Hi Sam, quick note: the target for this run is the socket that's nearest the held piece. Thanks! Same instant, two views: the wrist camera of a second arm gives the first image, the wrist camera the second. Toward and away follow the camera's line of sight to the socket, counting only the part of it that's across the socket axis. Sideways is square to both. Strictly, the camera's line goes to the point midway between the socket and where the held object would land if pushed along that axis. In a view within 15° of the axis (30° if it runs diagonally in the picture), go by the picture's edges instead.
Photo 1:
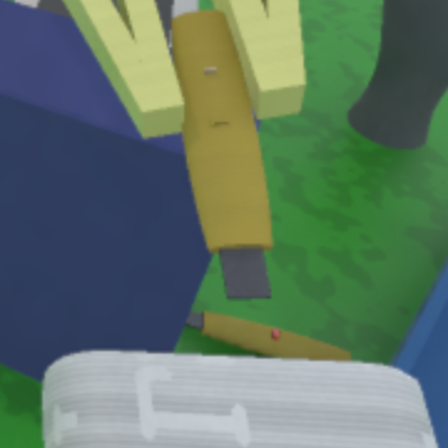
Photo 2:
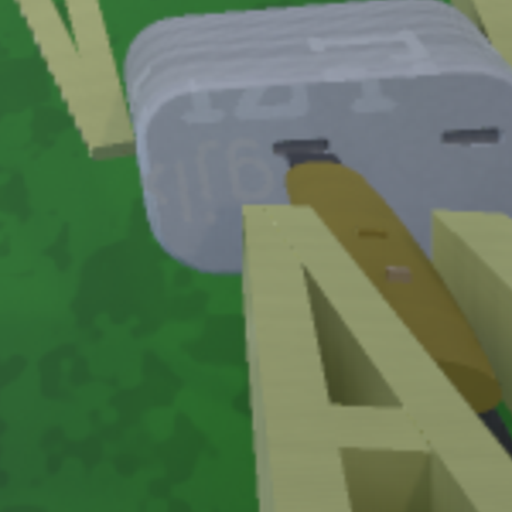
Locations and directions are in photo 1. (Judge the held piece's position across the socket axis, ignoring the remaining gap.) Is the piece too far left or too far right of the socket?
right
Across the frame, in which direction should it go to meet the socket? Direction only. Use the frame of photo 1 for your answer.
left
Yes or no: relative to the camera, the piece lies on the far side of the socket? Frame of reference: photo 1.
No
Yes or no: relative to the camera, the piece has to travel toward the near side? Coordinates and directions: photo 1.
No
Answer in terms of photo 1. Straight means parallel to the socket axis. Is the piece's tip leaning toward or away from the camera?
It's leaning away from the camera.
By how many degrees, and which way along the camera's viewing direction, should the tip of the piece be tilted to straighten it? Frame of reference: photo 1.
6° toward the camera
